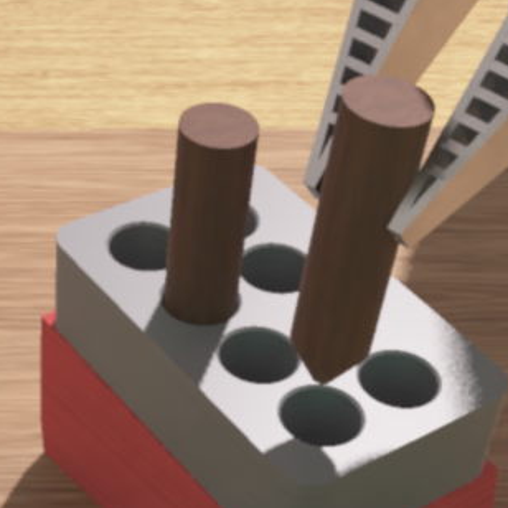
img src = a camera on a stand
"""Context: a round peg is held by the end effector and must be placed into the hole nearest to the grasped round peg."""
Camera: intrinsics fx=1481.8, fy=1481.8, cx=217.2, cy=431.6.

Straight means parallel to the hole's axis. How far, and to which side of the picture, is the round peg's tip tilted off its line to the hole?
2° to the left
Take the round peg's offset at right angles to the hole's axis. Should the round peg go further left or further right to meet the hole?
right
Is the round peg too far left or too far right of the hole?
left
